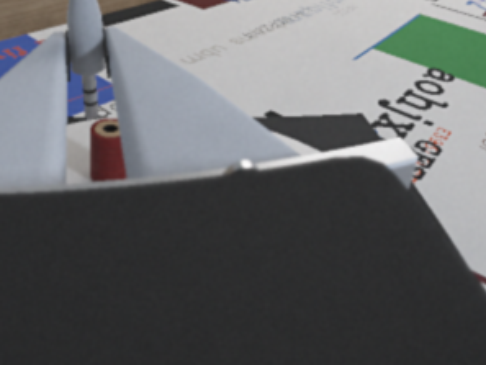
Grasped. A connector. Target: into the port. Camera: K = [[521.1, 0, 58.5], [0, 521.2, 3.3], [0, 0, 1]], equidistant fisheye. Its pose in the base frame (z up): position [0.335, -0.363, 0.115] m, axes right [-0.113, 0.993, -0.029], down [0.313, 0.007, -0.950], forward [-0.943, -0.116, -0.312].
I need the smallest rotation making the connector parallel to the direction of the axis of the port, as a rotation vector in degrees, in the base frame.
[-4, 0, 0]
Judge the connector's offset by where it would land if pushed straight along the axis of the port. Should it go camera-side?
Yes.
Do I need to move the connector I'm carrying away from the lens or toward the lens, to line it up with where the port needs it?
I need to move it toward the lens.
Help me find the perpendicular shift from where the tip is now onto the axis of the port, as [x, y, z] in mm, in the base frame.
[2.5, 4.9, 0.0]
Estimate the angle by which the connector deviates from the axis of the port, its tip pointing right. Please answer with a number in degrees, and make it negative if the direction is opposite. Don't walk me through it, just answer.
+4
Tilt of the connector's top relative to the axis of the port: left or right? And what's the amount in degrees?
left, 4 deg
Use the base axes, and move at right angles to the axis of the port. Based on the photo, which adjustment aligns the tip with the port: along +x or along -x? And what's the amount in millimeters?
+x, 2.5 mm
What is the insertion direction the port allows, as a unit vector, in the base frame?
[0.00, 0.00, -1.00]
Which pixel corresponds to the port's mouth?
(110, 128)
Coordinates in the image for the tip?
(91, 117)
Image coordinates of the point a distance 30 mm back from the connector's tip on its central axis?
(83, 6)
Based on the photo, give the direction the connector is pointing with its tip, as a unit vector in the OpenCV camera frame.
[0.09, 0.95, 0.31]
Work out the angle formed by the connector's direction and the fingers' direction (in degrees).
90 deg
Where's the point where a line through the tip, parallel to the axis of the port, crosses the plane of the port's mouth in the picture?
(91, 123)
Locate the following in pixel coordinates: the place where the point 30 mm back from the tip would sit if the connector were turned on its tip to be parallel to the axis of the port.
(91, 5)
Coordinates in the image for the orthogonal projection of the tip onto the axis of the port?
(110, 122)
